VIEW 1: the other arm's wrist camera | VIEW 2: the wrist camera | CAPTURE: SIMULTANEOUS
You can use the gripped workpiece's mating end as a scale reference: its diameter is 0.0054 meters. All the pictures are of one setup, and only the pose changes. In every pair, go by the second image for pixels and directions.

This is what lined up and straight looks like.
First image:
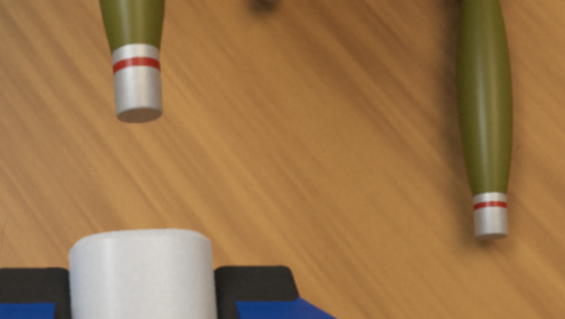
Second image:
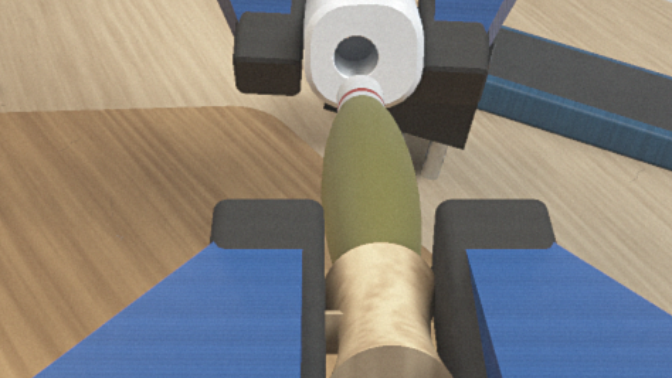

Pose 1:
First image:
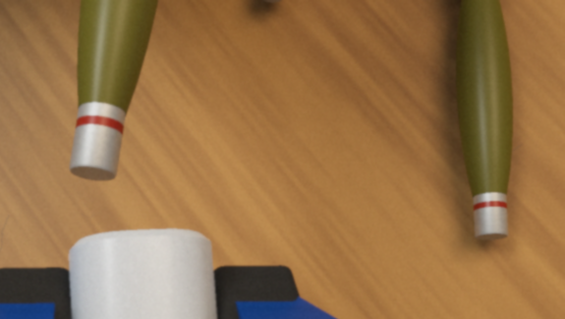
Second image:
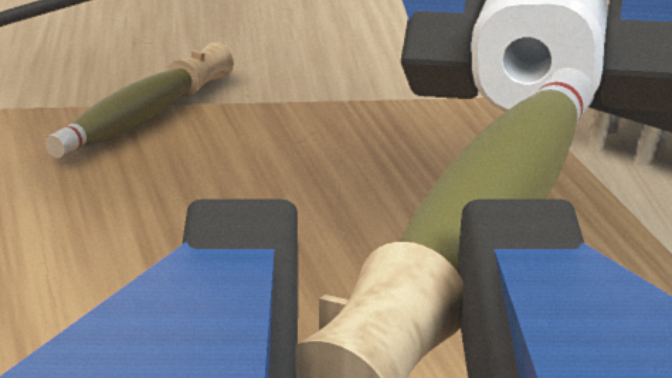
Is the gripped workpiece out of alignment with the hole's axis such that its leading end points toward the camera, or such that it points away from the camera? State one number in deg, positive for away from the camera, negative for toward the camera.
-3

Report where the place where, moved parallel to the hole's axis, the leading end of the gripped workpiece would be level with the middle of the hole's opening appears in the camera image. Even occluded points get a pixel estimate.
[575, 65]

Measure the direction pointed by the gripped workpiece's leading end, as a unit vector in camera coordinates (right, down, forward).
[0.46, -0.42, 0.78]
